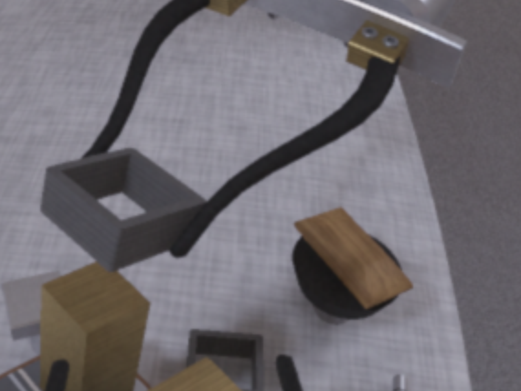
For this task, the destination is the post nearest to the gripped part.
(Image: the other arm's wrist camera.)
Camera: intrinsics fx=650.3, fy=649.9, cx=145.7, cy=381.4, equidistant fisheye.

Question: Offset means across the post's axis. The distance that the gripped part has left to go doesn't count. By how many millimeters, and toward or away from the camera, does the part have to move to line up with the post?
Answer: 3.7 mm toward the camera.
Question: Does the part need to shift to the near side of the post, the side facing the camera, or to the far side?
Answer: near
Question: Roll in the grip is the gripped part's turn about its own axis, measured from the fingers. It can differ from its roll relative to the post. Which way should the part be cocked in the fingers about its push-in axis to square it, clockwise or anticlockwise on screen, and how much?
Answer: anticlockwise, 13.0°
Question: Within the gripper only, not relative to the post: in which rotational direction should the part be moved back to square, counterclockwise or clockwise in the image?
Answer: Counterclockwise
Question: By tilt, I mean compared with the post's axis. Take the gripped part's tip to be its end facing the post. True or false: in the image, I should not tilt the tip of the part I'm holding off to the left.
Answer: True
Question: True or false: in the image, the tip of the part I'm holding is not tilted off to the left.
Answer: False
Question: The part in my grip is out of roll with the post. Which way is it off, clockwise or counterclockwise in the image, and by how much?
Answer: Counterclockwise, by 2.6°.
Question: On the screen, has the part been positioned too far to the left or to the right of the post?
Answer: It has been positioned too far to the right.
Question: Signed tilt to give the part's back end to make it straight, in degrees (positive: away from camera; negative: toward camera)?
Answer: -4.1°
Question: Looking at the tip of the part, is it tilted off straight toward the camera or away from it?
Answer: Toward
